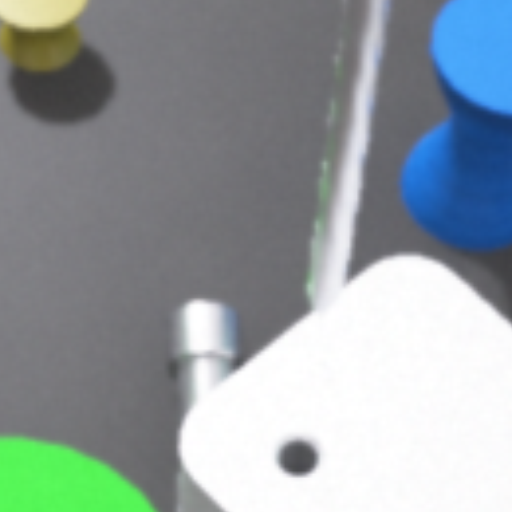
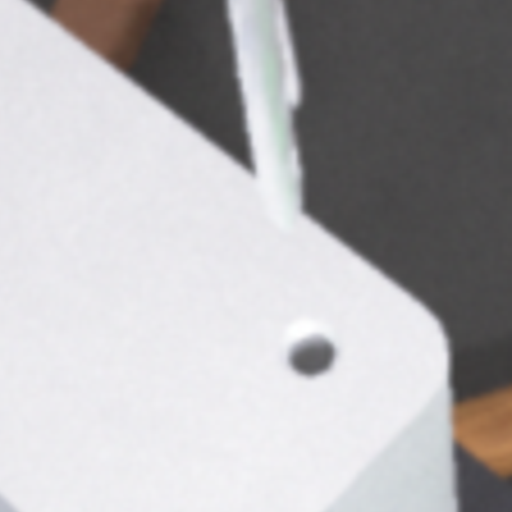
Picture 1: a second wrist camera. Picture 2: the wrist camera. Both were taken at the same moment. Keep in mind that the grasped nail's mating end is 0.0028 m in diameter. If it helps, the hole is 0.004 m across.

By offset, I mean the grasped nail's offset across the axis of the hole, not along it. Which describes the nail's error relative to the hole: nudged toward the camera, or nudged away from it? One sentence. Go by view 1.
It's nudged away from the camera.
